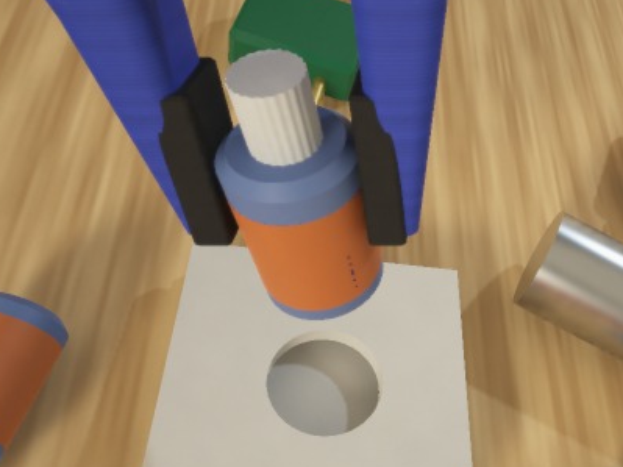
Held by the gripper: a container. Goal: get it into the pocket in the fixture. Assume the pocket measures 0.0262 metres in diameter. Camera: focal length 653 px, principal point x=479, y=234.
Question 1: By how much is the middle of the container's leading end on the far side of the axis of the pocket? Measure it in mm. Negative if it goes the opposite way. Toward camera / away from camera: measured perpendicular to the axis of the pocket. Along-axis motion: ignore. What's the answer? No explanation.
2
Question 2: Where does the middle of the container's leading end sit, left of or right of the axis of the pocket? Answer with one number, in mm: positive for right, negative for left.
-5
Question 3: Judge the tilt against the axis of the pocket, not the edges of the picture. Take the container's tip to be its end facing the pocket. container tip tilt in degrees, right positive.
18
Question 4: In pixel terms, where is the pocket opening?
x=326, y=380
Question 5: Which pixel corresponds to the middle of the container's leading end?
x=326, y=277
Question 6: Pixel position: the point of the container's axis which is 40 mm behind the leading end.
x=276, y=107
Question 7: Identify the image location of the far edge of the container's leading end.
x=337, y=241
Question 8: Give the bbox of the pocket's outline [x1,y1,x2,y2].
[266, 330, 382, 436]
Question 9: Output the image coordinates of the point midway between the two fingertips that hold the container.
x=308, y=221
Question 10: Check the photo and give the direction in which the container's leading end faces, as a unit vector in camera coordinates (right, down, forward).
[0.00, 0.65, 0.76]
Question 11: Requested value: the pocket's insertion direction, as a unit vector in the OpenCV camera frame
[-0.30, 0.60, 0.74]
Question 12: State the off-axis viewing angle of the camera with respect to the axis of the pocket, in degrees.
26 degrees
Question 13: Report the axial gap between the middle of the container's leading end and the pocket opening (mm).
37 mm
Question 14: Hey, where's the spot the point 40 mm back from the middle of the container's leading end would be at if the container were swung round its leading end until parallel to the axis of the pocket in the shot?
x=363, y=122
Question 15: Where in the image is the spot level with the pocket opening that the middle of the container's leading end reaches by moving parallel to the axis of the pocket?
x=305, y=366
